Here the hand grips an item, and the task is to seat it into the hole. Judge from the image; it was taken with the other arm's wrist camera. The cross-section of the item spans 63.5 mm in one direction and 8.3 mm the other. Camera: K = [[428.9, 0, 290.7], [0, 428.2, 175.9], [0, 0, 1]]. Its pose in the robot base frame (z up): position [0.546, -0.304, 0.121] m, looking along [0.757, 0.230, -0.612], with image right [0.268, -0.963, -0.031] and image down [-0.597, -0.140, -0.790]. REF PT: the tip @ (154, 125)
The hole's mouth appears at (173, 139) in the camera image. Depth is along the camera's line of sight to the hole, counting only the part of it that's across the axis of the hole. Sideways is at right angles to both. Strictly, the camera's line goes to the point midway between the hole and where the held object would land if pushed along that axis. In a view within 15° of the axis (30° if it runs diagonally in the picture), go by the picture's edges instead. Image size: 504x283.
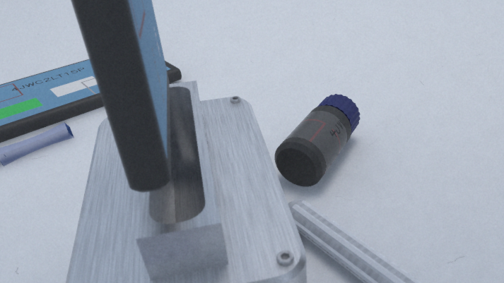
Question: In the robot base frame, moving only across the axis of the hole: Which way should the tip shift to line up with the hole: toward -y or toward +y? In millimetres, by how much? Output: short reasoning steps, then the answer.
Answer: Move to the right ≈ 3.9 mm, along [0.58, -0.81, 0.00]
Move further from the camera ≈ 2.3 mm, along [0.81, 0.58, 0.00]
y: 3.9 × -0.81 + 2.3 × 0.58 = -1.8 mm
Final answer: -y, 1.8 mm

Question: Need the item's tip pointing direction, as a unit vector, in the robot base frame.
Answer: [-0.07, -0.04, -1.00]

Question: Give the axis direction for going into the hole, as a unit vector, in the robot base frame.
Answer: [0.00, 0.00, -1.00]

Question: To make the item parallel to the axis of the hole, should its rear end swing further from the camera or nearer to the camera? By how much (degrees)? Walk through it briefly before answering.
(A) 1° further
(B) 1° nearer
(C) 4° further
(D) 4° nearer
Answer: Tip at (154, 125)
20 mm back along its center line: (135, 47)
If it were straight, that would be at (134, 50)
The difference has a component of 2.3 px further from the camera
At about 1.52 px/mm, that's 2.3 / 1.52 = 1.5 mm
Its rear end leans asin(1.5 / 20) = 4° that way, so its tip points nearer to the camera
Final answer: D

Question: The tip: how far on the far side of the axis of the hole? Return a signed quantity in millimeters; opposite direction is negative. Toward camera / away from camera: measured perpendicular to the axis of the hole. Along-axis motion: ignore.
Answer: -2.3

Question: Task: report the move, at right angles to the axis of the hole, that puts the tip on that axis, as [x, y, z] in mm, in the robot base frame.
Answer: [4.1, -1.9, 0.0]

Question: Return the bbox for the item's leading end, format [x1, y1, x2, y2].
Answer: [135, 83, 167, 192]

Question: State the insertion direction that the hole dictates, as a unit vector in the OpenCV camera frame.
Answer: [0.03, 0.79, 0.61]

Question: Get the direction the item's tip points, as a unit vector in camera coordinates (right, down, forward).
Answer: [0.05, 0.83, 0.55]

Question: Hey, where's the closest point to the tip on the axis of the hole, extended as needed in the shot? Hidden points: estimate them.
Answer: (168, 118)

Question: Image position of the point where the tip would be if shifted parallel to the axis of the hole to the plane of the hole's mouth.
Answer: (160, 147)
